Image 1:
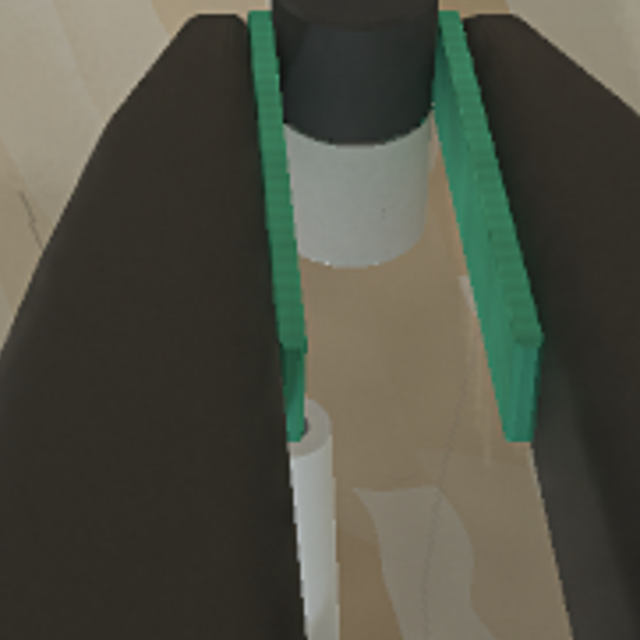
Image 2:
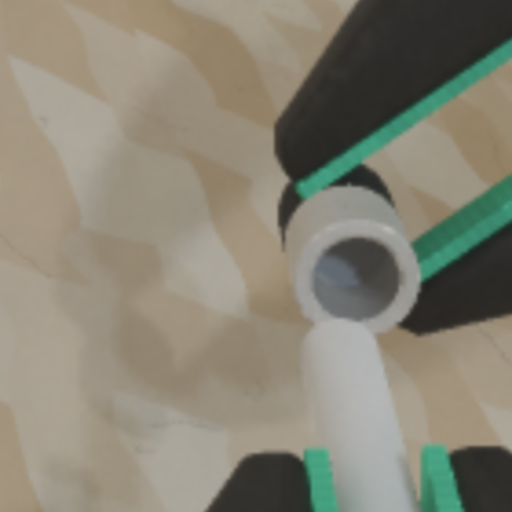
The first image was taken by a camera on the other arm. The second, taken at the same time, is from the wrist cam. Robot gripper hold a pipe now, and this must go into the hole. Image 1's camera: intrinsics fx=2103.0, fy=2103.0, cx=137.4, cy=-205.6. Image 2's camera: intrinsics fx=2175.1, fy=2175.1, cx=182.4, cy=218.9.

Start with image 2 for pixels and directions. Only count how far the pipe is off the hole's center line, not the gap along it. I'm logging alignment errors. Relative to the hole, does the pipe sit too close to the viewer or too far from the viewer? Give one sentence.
It sits too close to the viewer.
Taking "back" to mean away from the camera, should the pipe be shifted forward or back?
back
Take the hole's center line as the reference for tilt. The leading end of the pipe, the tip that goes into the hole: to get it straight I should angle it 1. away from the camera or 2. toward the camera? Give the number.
1
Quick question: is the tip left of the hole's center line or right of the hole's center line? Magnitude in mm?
left, 3.6 mm
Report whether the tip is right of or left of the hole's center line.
left
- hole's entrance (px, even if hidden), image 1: (346,217)
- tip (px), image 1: (291,426)
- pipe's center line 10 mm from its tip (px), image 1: (295,501)
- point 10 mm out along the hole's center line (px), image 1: (343,307)
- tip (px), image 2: (338,355)
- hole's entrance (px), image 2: (356,281)
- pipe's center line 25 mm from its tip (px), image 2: (368,486)
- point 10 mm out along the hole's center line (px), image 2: (366,314)
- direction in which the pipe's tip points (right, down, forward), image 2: [-0.03, -0.36, 0.93]
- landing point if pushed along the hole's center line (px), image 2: (314,263)
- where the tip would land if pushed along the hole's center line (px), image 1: (295,199)
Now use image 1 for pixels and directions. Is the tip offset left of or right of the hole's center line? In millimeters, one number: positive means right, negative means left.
-4.3
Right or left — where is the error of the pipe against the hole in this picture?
Left
